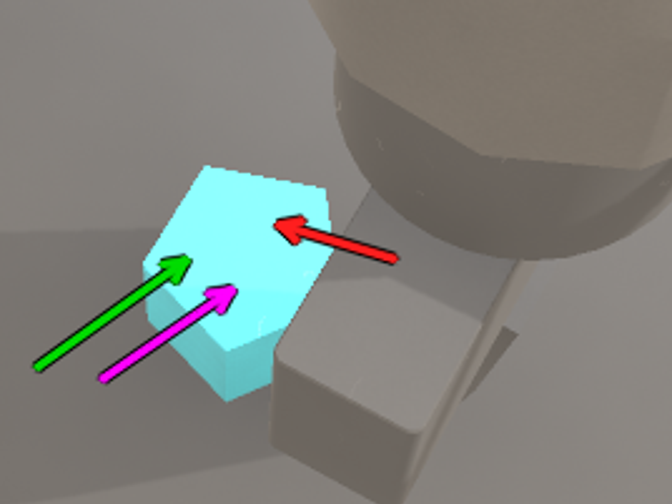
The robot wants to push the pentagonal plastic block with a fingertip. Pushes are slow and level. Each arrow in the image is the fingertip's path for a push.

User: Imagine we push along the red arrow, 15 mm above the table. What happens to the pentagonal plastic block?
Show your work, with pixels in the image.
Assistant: The push goes from (393, 258) to (279, 224).
In the image, it goes mostly left.
The center of mass is at (246, 282).
The push's line passes above the center of mass.
Pushing left, above the center of mass, turns it counterclockwise.
Answer: It slides, and turns counterclockwise by about 35° (seen from above).
